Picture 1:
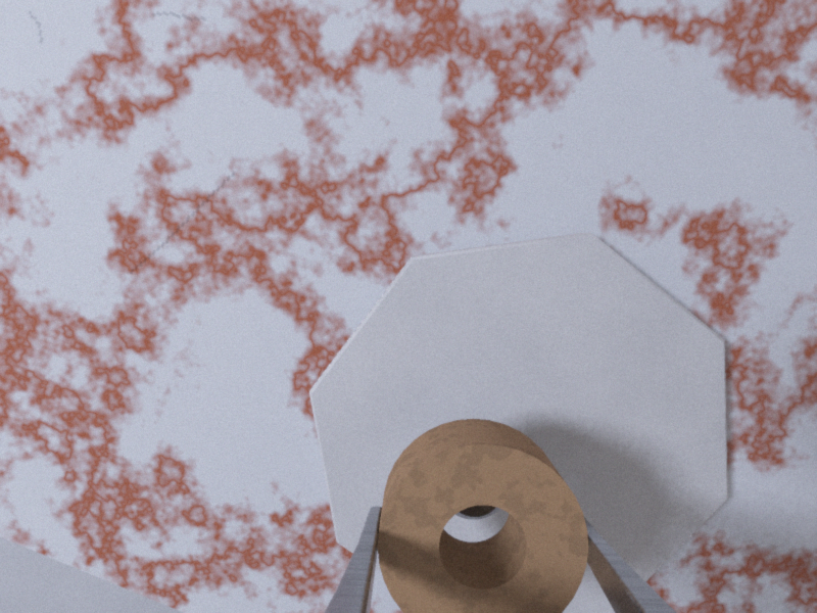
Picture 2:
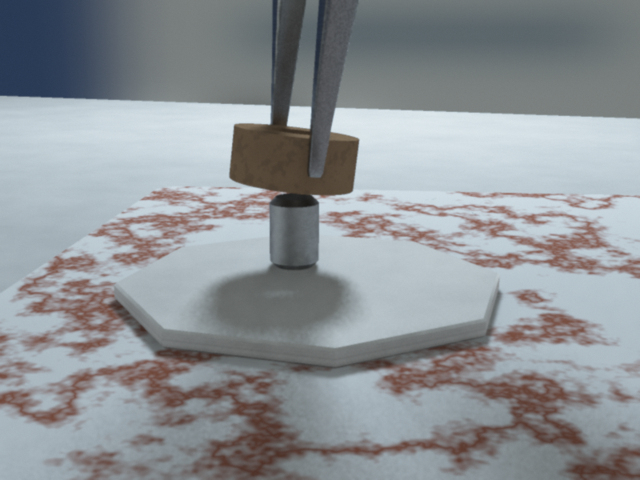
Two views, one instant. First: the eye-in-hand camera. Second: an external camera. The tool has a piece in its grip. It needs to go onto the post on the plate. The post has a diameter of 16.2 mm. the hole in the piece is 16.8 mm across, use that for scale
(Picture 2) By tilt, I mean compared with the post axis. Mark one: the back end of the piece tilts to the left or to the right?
right
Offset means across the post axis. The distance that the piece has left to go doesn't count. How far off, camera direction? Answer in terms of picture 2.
0.8 mm too far from the camera.
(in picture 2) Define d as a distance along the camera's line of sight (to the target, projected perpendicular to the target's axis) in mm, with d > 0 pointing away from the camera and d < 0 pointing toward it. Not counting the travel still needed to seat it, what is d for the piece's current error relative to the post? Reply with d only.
0.8
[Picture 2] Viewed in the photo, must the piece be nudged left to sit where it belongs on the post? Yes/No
No
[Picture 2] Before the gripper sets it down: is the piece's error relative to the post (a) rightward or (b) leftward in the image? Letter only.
b
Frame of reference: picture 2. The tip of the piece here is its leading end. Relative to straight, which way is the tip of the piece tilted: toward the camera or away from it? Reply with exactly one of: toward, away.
toward
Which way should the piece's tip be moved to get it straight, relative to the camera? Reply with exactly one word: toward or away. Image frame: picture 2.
away
